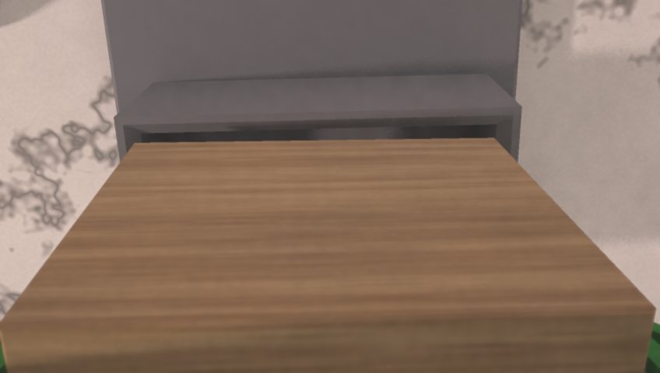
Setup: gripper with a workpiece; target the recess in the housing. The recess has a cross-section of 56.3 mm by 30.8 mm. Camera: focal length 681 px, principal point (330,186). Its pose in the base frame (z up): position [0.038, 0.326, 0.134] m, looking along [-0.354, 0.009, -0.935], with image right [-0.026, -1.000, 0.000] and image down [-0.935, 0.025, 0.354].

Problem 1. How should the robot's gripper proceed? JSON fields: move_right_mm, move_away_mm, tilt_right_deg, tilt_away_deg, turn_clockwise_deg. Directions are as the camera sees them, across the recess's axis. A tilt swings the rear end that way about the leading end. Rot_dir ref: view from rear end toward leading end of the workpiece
{"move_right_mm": 0.6, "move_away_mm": 1.1, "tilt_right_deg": -3, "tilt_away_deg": 0, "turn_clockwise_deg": -2}
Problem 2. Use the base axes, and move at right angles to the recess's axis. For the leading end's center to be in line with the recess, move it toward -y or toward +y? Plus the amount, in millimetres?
-y, 0.5 mm
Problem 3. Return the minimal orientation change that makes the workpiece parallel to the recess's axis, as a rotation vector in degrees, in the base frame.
[-3, 0, 0]
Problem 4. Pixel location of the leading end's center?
(317,226)
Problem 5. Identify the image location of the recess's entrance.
(321,223)
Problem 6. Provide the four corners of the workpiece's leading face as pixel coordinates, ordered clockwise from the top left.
(135,142), (493,137), (479,300), (152,308)
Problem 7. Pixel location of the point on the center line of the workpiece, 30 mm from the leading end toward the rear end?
(324,331)
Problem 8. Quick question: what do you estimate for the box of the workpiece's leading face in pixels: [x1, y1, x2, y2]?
[135, 137, 493, 308]
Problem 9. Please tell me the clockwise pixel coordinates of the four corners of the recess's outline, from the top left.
(137,137), (499,127), (488,301), (160,309)
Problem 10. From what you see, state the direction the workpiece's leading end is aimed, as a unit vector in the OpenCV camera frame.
[-0.05, -0.35, 0.93]
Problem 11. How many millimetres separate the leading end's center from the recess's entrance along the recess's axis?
3.8 mm
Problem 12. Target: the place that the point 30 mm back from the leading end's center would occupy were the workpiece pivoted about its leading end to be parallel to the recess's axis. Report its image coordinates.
(312,331)
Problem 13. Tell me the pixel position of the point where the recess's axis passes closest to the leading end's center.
(320,232)
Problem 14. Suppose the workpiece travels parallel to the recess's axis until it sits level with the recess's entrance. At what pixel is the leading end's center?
(317,216)
